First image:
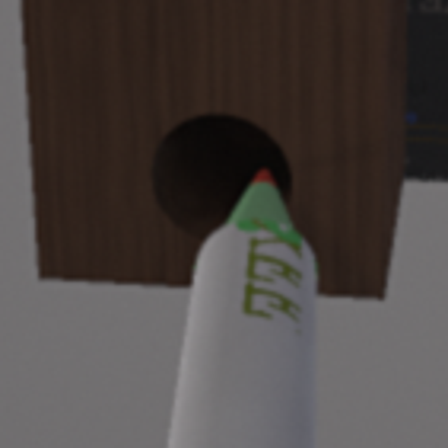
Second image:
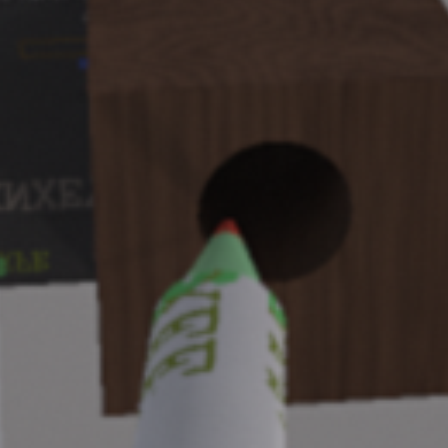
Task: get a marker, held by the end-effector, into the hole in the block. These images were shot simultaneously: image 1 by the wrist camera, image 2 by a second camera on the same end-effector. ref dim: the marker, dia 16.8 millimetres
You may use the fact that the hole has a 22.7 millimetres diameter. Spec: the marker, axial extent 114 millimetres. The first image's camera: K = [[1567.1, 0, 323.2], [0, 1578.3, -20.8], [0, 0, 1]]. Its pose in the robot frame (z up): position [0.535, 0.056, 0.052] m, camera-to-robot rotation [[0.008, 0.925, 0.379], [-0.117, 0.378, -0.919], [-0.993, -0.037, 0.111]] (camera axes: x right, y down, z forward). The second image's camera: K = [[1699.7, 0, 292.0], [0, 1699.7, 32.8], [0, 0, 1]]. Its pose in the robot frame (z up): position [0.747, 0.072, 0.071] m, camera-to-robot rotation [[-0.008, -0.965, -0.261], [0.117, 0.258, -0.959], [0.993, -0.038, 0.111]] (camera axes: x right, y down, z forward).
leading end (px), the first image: [264, 174]
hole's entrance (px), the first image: [221, 180]
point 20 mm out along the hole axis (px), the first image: [196, 240]
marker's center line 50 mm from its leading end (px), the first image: [250, 348]
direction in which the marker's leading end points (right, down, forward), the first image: [0.00, -0.32, 0.95]
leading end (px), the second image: [227, 225]
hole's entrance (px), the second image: [275, 213]
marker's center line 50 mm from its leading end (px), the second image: [212, 409]
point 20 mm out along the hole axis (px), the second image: [291, 276]
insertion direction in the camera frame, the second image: [-0.12, -0.32, 0.94]
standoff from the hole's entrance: 0.2 mm
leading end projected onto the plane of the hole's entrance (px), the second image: [227, 224]
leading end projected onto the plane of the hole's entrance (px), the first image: [264, 173]

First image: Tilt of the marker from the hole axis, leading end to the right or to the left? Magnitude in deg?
left, 6 degrees

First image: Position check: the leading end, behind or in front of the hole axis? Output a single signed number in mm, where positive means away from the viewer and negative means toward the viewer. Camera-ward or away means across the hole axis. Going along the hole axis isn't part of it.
-3.7

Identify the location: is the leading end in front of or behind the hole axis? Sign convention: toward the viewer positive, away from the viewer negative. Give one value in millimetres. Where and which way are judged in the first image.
3.7
